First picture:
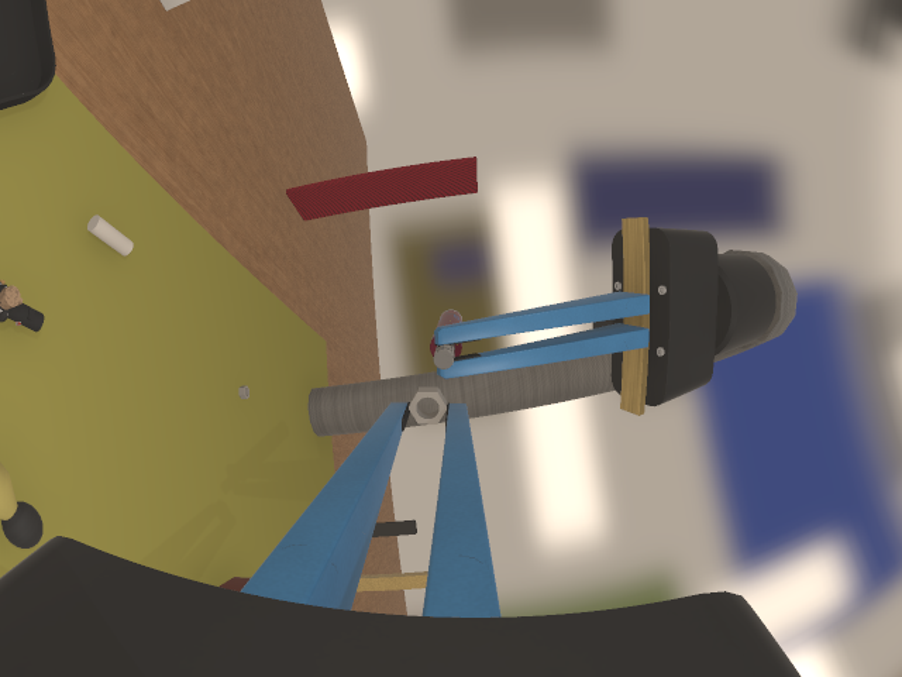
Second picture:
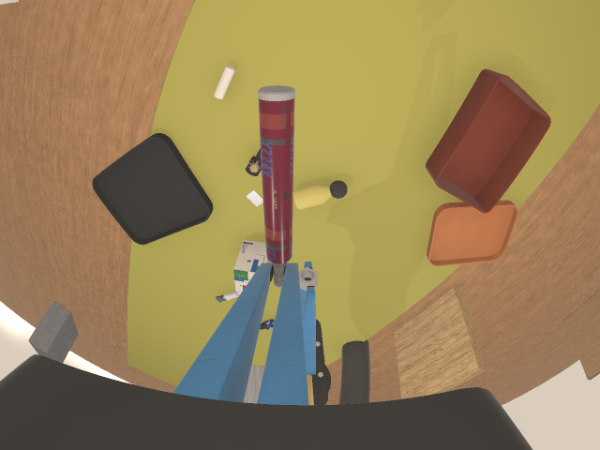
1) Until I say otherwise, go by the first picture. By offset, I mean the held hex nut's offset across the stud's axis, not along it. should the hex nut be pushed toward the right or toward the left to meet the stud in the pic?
toward the right

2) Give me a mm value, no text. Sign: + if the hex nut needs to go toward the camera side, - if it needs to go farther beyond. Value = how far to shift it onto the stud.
18
